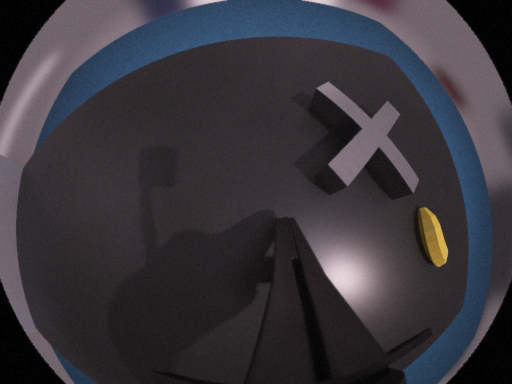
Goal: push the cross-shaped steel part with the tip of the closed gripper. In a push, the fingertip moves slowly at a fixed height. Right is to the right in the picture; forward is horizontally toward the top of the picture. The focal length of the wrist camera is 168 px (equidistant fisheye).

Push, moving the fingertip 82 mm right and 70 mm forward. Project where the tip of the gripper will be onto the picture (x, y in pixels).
[358, 150]

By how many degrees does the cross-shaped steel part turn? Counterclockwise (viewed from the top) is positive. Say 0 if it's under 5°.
0

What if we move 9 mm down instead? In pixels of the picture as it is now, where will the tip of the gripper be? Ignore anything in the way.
[282, 225]
